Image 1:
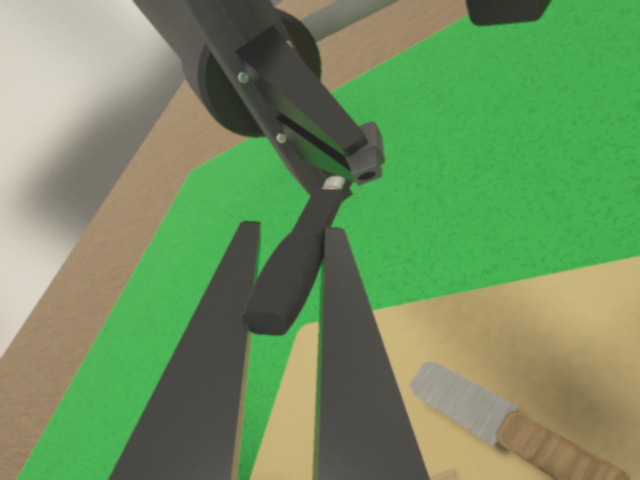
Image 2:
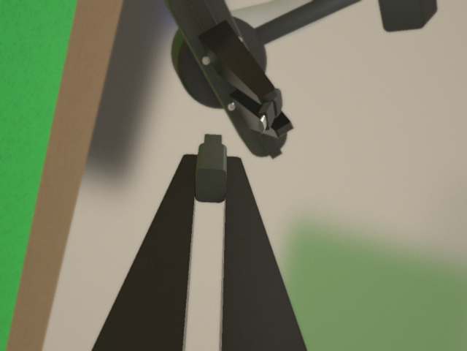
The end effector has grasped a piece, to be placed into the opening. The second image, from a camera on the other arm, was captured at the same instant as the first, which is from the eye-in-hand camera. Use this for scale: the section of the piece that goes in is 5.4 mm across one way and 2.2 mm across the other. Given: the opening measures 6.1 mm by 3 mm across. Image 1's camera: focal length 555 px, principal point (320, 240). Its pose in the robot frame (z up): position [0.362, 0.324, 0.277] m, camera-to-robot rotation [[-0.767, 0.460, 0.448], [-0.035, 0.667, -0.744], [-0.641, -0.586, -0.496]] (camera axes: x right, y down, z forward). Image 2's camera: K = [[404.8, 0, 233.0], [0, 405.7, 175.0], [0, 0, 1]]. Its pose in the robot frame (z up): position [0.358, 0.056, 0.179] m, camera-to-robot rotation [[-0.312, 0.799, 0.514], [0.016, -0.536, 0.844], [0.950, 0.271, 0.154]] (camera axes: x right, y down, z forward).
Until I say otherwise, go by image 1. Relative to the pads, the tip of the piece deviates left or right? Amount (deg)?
15 degrees right

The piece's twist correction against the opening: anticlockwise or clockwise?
The twist correction is anticlockwise.

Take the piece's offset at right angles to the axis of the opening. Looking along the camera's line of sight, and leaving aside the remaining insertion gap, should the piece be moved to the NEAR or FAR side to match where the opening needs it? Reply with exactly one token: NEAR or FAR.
FAR

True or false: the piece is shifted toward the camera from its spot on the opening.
True

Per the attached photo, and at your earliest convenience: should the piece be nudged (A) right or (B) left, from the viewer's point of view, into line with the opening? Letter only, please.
A

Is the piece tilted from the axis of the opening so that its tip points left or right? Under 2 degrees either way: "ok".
Right

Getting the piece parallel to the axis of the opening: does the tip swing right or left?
Left

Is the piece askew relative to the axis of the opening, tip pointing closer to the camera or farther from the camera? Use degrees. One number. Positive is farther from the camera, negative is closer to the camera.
+9

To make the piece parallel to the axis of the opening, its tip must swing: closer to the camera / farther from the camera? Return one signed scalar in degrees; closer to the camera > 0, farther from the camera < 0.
+9

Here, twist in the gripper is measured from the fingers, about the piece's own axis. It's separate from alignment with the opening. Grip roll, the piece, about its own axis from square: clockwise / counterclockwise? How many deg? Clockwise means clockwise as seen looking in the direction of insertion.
14 degrees counterclockwise
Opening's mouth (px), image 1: (366, 176)
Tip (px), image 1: (335, 179)
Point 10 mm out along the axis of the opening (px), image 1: (368, 195)
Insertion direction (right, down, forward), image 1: [0.01, -0.69, 0.73]
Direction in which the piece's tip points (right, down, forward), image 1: [0.26, -0.56, 0.78]
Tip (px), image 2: (261, 126)
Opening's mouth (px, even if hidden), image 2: (212, 145)
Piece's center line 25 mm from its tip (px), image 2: (268, 111)
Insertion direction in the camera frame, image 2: [0.02, 0.55, -0.84]
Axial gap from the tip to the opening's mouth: 0.022 m
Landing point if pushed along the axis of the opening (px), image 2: (266, 155)
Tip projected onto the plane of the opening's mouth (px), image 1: (335, 135)

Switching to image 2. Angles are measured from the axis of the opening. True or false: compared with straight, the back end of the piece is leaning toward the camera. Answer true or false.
false
